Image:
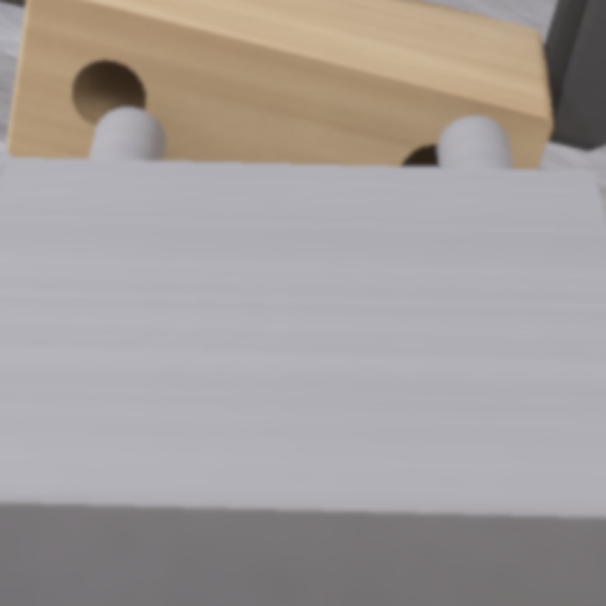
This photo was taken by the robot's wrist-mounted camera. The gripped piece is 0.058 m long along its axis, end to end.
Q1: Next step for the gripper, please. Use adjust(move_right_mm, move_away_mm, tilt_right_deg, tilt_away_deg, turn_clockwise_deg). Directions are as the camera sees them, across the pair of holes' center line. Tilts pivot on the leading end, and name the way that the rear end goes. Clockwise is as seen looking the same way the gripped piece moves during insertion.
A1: adjust(-2.8, 1.4, -6, -6, 12)
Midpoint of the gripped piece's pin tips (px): (301, 140)
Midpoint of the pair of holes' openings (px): (272, 137)
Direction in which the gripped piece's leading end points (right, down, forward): [0.02, -0.63, 0.78]
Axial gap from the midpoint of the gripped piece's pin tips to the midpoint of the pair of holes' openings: 2 mm
